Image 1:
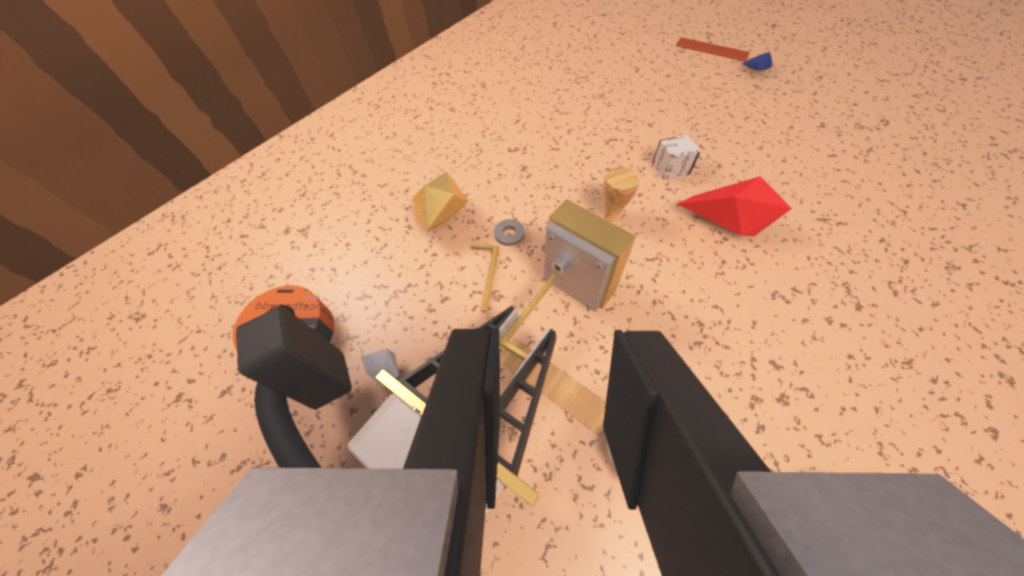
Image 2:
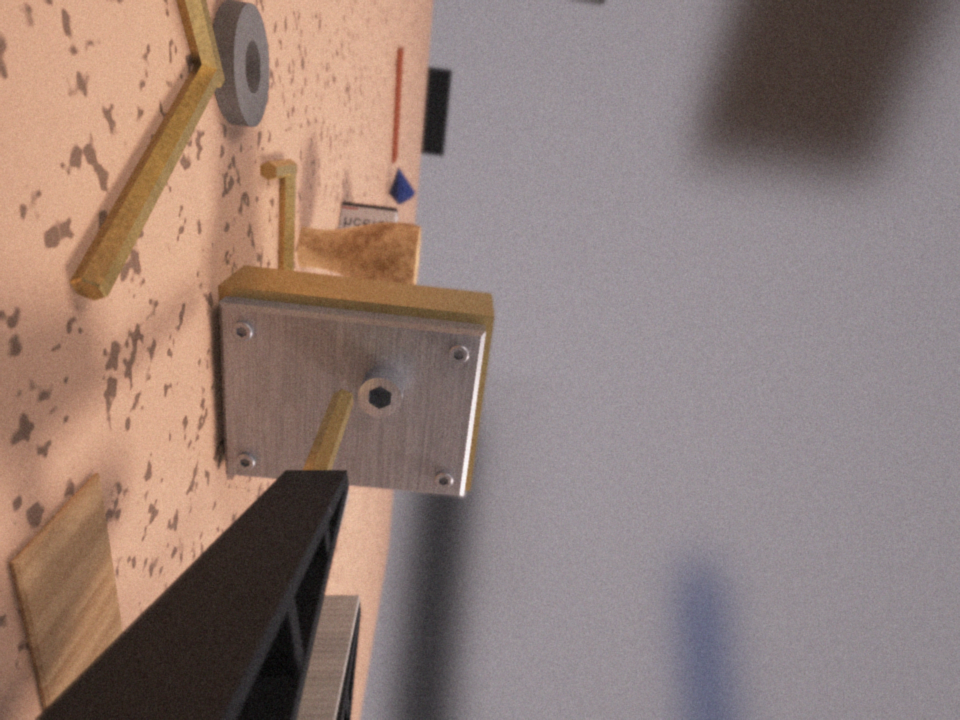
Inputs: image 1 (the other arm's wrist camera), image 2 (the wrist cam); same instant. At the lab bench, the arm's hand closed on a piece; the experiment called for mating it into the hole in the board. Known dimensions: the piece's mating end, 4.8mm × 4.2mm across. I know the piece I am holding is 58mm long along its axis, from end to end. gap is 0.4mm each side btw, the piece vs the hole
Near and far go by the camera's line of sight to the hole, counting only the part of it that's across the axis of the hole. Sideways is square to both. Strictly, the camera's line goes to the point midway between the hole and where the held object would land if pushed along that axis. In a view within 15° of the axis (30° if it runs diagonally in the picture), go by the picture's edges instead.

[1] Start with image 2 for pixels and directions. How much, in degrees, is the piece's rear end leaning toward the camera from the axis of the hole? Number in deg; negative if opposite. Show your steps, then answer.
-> If it were straight, the piece would be seen about 29° from end-on
It's seen about 32° from end-on
Its rear end leans 32 - 29 = 3° away from the camera, so its leading end points toward the camera
Answer: -3

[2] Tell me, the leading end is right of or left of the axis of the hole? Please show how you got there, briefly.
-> Leading end at (343, 397), hole at (379, 397)
Gap along the axis ≈ 2.0 mm
Pushed straight in, it lands at (345, 393)
Its miss has a component of 33.9 px left
Scale that way ≈ 4.61 px/mm
Offset = 33.9 / 4.61 = 7.4 mm
Answer: left

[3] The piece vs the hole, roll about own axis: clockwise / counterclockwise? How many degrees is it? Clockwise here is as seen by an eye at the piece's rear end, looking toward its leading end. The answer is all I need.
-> counterclockwise, 6°

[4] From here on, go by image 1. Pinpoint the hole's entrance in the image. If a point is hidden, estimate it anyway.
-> (557, 267)

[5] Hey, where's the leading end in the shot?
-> (554, 276)

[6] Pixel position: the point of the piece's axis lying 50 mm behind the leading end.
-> (508, 335)

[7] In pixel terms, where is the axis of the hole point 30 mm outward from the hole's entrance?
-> (527, 301)

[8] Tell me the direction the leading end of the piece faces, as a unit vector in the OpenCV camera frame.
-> [0.58, -0.71, 0.40]

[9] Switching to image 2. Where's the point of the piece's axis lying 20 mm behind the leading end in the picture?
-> (324, 450)

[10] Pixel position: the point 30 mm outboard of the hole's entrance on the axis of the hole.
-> (358, 474)

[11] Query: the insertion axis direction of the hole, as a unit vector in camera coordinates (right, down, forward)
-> [-0.02, -0.39, 0.92]

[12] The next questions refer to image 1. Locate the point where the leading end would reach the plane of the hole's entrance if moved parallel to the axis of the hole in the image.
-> (556, 274)

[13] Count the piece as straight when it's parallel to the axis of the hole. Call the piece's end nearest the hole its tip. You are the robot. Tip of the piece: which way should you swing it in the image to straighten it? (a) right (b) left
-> a

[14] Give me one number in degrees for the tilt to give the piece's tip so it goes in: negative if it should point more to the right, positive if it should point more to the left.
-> -3°

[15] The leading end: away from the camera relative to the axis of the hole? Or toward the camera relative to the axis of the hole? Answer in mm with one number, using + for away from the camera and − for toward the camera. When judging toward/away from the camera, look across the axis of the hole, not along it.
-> 7.2

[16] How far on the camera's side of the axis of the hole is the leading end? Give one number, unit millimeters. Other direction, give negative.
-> -7.2
